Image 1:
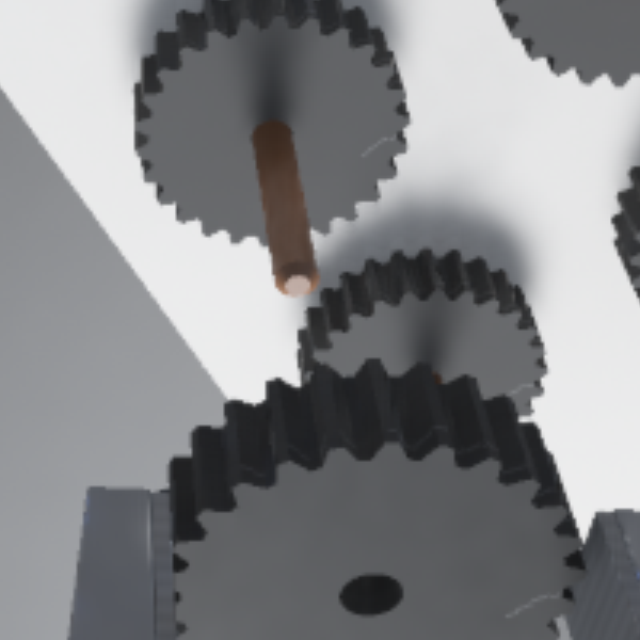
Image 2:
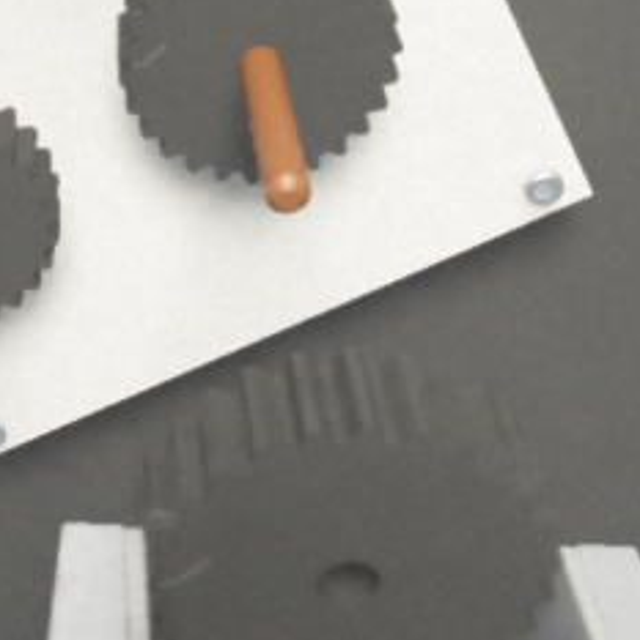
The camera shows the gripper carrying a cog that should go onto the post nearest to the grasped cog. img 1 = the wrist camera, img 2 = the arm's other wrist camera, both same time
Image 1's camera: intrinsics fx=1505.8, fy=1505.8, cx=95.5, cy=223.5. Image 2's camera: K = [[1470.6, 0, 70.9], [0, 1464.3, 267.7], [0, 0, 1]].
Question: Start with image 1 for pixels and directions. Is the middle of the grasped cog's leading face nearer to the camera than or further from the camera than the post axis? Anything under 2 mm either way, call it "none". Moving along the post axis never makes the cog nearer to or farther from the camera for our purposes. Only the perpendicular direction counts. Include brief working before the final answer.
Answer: Image 1: leading end at (355, 508), post at (297, 285)
Image 2: leading end at (331, 500), post at (289, 200)
Let g be the gap along the axis, d the offset away from image 1's camera, and s the offset to the right in image 1
s ≈ 1.7 mm
In image 1 it looks 20.2 mm out along the axis: 0.63 g + 0.77 d - 0.01 s = 20.2
In image 2 it looks 26.7 mm out along the axis: 0.57 g - 0.82 d - 0.03 s = 26.7
Solving: g = 38.9 mm, d = -5.6 mm
So: nearer
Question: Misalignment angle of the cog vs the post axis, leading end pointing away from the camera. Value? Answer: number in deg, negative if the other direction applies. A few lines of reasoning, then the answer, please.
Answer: If it were straight, the cog would be seen about 48° from end-on
It's seen about 48° from end-on
Its rear end leans 48 - 48 = 0°
So: 0
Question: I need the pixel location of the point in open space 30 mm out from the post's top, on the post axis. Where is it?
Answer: (331, 482)
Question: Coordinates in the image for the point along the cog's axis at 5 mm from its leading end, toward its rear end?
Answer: (363, 552)
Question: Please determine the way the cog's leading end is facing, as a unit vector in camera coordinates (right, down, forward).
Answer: [0.00, -0.59, 0.81]
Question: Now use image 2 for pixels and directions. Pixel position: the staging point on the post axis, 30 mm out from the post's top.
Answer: (328, 383)
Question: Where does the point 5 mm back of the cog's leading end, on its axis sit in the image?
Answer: (339, 542)
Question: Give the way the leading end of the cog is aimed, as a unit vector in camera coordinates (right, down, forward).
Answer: [0.00, -0.59, 0.81]
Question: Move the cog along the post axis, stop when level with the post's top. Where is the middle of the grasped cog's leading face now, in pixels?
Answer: (280, 245)
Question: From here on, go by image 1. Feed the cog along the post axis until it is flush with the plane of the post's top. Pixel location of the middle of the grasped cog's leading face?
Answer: (305, 243)
